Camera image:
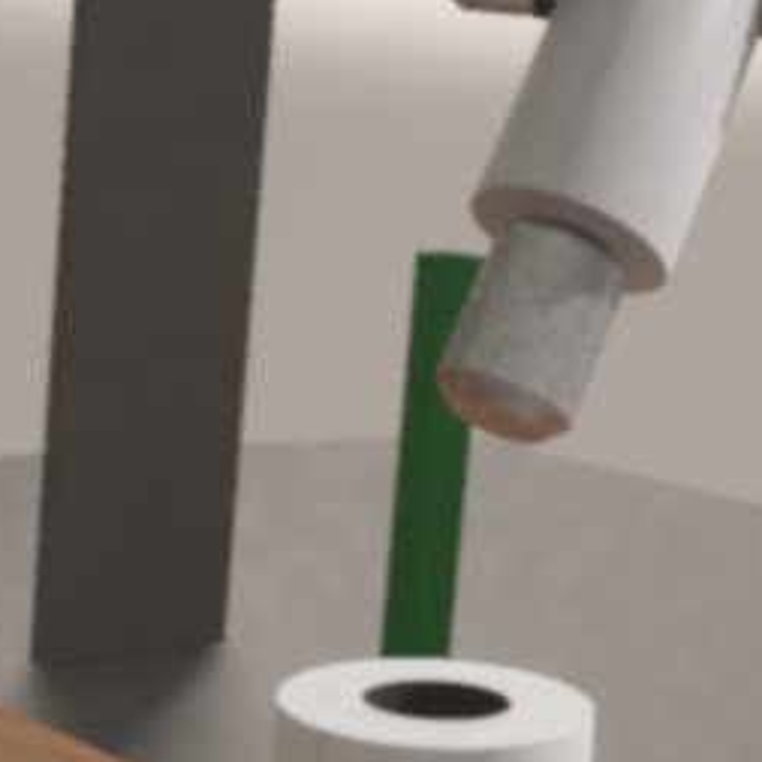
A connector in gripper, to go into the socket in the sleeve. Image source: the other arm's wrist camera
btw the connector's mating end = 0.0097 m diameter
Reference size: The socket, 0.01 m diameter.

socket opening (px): (436, 700)
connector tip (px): (495, 421)
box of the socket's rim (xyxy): [360, 679, 512, 722]
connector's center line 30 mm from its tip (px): (646, 49)
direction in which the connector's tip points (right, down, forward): [-0.34, 0.89, -0.30]
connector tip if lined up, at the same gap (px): (455, 428)
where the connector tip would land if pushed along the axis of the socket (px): (477, 685)
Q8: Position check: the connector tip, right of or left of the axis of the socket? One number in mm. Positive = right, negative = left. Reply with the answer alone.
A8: 2.6
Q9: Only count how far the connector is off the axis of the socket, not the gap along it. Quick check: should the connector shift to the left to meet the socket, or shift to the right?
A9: It should shift to the left.
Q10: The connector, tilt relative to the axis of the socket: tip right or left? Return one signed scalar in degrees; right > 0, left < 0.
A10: -17
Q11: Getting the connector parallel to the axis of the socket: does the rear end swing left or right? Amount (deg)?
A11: left, 17°
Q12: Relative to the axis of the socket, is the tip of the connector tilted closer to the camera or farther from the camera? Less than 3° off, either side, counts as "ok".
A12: closer
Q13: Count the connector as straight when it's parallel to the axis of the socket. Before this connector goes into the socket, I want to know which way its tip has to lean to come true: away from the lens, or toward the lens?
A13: Away from the lens
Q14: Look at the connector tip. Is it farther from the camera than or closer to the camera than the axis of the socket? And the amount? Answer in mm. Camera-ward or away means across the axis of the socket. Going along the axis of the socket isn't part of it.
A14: farther, 4.3 mm
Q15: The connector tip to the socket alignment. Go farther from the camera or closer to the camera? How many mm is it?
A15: closer, 4.3 mm
